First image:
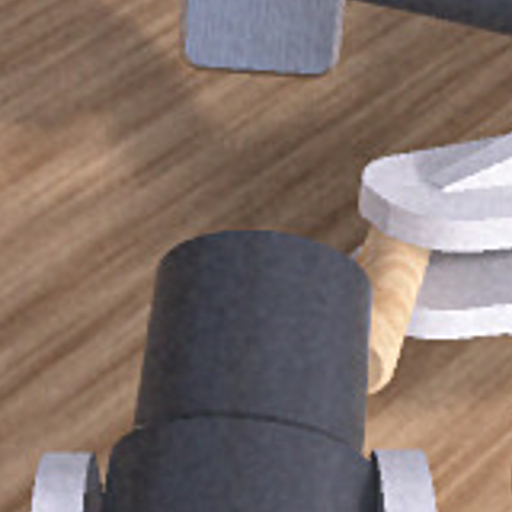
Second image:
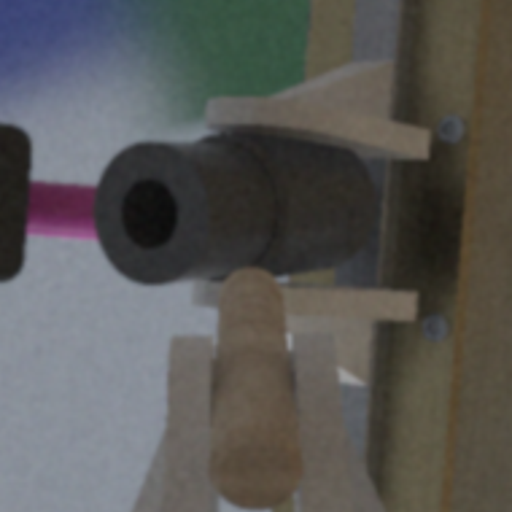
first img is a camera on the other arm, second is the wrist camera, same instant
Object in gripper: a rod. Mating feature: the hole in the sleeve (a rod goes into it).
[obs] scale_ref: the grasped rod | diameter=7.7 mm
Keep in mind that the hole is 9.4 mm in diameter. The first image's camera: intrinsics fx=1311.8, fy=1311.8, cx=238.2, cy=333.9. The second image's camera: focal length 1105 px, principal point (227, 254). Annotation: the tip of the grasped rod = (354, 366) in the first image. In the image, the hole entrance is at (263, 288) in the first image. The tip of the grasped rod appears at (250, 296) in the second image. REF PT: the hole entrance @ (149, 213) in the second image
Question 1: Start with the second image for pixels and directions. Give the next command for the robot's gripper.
Swing the rod's tail end 14.9° toward the top of the picture and 31.1° further from the camera, pivoting on its leading end. Move the rod 11.8 mm toward the top of the picture and 15.4 mm further from the camera. Then slide it straight in.
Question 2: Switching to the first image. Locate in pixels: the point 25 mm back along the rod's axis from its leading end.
(392, 261)
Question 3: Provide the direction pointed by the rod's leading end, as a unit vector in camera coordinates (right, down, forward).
[-0.25, 0.47, -0.85]
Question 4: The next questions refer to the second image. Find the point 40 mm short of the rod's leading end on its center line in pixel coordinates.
(254, 434)
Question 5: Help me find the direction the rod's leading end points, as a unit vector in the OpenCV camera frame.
[0.01, -0.26, 0.96]
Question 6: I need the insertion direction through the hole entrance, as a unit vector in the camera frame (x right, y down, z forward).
[0.55, -0.07, 0.83]
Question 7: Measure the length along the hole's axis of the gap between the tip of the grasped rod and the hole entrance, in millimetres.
1.8 mm
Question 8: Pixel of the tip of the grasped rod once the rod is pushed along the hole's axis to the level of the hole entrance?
(258, 294)
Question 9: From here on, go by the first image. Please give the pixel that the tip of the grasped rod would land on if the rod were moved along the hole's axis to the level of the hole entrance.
(353, 382)
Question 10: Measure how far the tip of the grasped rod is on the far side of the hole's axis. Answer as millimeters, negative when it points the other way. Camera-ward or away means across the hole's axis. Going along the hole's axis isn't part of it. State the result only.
17.2
